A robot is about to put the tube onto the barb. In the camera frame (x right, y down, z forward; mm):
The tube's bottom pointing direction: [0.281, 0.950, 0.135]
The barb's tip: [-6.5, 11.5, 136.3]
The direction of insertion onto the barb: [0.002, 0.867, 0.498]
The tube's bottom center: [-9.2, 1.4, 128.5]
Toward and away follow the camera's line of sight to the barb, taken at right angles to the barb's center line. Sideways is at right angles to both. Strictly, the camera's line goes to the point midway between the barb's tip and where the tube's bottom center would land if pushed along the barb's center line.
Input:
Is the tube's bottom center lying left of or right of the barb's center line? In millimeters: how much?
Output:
2.8 mm left
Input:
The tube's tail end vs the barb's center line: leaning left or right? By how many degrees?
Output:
15° left
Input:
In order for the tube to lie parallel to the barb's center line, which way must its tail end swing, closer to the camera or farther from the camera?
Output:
Closer
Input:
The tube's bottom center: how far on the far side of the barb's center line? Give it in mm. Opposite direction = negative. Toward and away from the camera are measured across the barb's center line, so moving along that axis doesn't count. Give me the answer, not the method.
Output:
-1.5
